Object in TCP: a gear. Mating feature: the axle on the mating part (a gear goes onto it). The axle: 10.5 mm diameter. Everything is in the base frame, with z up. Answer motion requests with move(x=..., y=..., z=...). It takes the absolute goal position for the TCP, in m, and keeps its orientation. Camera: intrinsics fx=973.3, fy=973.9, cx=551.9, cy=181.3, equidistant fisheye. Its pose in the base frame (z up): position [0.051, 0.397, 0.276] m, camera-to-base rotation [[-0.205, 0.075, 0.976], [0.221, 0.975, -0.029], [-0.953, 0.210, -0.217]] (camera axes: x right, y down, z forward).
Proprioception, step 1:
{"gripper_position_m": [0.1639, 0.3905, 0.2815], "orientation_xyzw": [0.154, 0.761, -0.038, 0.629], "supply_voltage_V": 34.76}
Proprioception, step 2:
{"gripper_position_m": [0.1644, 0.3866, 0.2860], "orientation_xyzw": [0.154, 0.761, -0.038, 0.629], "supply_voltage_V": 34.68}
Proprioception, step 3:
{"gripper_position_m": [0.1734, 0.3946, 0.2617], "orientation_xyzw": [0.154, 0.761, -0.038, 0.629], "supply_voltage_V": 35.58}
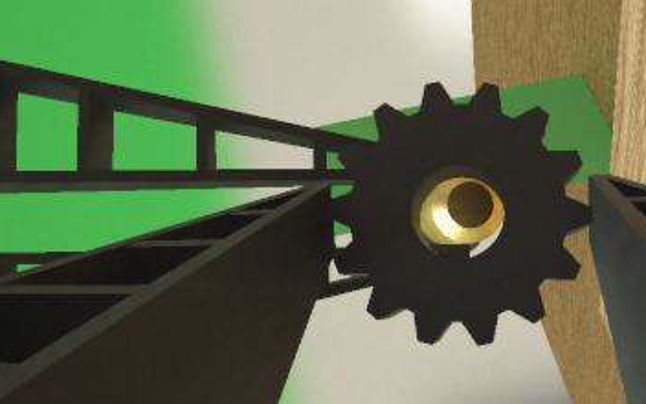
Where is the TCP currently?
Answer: [0.1734, 0.3946, 0.2617]
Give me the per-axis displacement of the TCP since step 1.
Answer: [0.0095, 0.0041, -0.0198]
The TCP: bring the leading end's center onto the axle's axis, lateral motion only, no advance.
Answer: move(x=0.1733, y=0.3928, z=0.2598)
